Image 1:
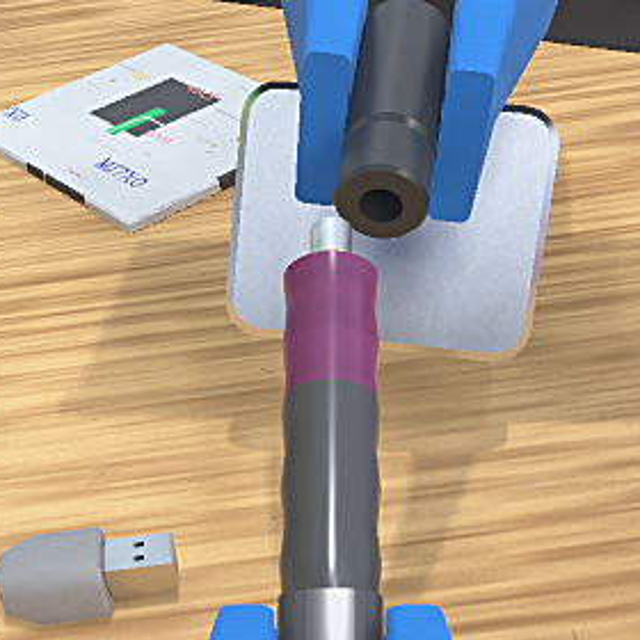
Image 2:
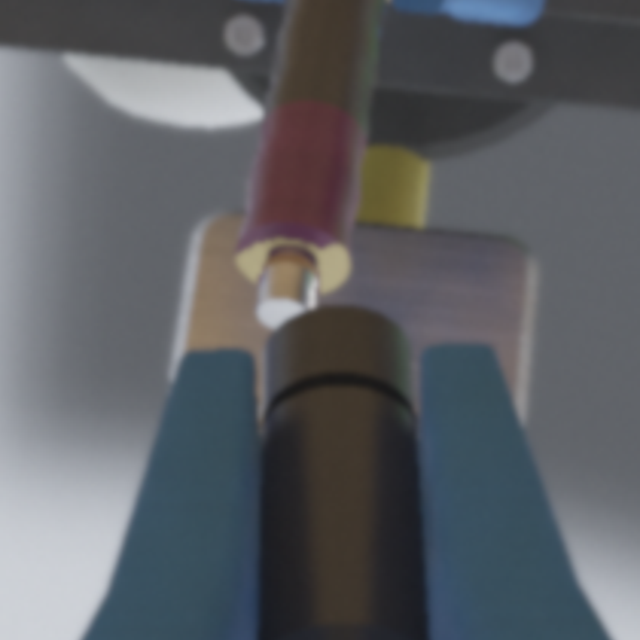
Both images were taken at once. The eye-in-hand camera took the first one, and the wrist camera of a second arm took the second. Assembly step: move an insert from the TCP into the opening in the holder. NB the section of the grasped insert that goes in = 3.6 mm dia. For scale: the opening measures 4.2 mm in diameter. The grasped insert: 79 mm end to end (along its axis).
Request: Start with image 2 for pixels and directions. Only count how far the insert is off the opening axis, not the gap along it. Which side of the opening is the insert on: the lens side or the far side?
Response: the far side
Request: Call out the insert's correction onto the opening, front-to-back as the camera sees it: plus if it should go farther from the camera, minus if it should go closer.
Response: -7.8 mm
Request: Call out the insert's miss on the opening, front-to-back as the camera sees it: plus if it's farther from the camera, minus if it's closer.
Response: +7.8 mm
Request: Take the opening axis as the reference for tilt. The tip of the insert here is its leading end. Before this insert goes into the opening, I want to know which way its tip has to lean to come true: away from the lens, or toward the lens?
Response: Toward the lens
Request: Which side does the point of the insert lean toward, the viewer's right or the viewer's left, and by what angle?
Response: The viewer's left, 7°
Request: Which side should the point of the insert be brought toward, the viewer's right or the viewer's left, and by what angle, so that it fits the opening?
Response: The viewer's right, 7°
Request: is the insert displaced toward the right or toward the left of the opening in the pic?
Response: toward the left
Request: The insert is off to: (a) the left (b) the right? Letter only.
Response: a
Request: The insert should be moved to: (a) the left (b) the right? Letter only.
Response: b
